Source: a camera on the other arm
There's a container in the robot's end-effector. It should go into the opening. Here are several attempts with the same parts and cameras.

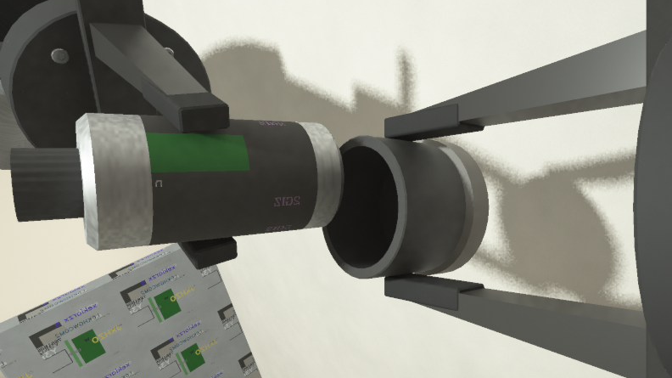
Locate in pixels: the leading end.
x=321, y=175
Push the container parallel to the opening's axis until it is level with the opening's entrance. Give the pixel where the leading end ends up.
x=329, y=175
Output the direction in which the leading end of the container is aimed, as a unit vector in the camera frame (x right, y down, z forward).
[0.80, -0.07, 0.60]

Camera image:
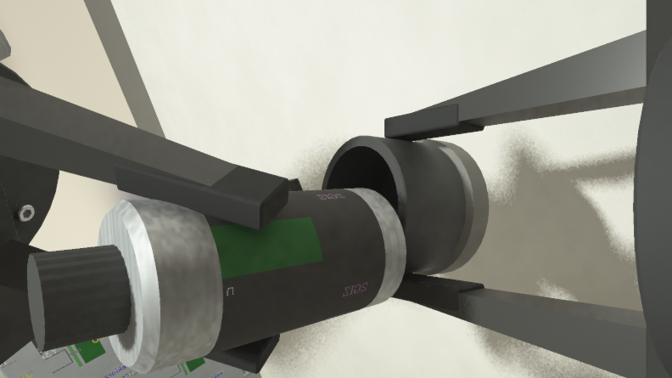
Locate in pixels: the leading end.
x=369, y=245
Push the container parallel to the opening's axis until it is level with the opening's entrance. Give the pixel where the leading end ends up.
x=373, y=245
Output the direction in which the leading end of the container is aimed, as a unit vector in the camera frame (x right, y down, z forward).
[0.69, -0.07, 0.72]

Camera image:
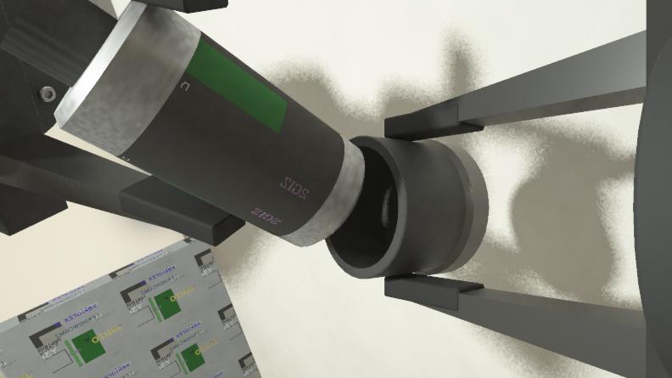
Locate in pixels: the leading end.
x=328, y=196
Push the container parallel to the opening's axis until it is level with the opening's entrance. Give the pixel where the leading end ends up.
x=355, y=197
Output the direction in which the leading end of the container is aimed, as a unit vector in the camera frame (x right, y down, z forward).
[0.64, 0.45, 0.62]

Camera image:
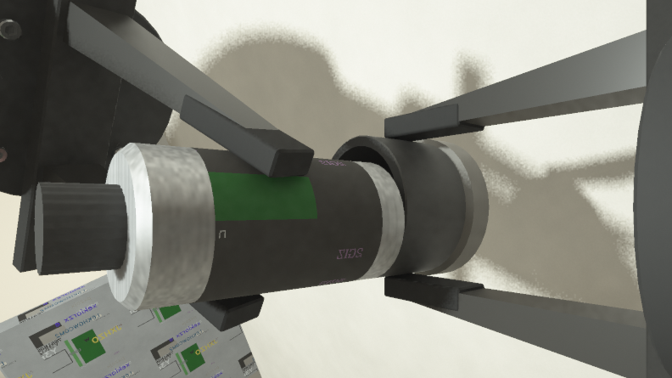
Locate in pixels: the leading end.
x=370, y=220
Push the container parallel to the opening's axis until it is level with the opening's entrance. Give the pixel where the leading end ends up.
x=371, y=220
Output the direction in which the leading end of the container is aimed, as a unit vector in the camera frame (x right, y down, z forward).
[0.73, 0.00, 0.68]

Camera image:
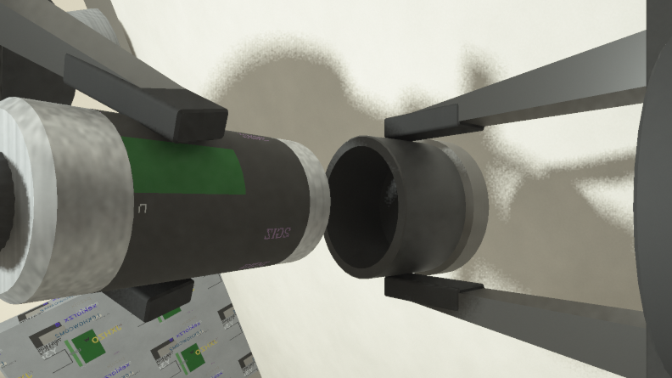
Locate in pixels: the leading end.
x=288, y=201
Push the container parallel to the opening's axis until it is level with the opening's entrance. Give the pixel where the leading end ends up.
x=351, y=202
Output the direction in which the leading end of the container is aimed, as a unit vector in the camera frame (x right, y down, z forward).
[0.51, -0.01, 0.86]

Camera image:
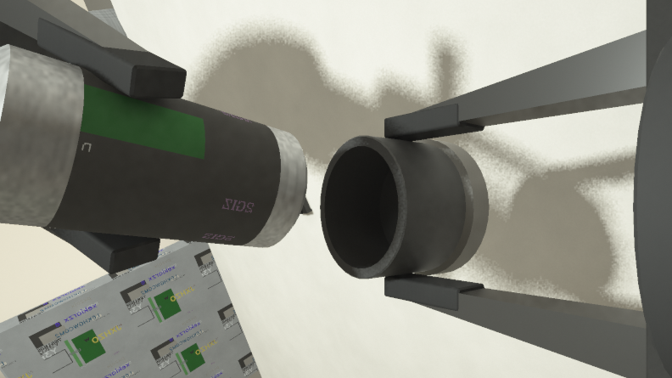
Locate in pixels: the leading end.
x=276, y=190
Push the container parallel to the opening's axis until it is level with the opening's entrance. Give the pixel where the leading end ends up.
x=341, y=191
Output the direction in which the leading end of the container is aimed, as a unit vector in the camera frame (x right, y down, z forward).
[0.67, 0.15, 0.73]

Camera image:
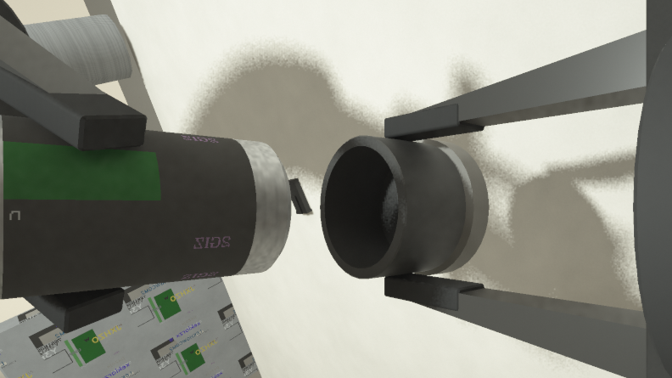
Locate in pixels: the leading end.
x=263, y=207
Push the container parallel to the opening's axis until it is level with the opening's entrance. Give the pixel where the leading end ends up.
x=357, y=207
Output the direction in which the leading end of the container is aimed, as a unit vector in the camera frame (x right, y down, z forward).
[0.73, 0.00, 0.68]

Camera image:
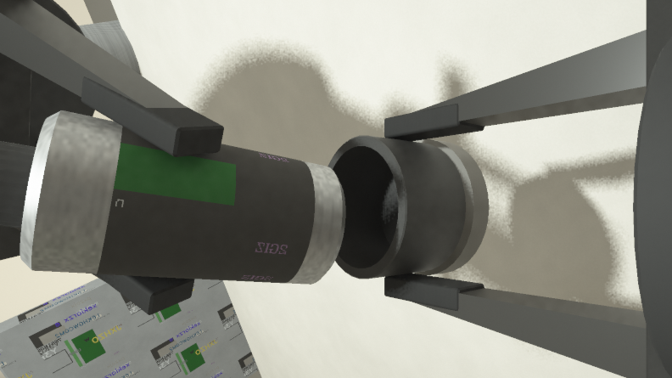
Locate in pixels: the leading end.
x=321, y=225
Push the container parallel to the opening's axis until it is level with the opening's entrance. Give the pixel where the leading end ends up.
x=358, y=224
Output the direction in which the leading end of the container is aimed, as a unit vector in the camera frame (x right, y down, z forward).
[0.81, 0.14, 0.57]
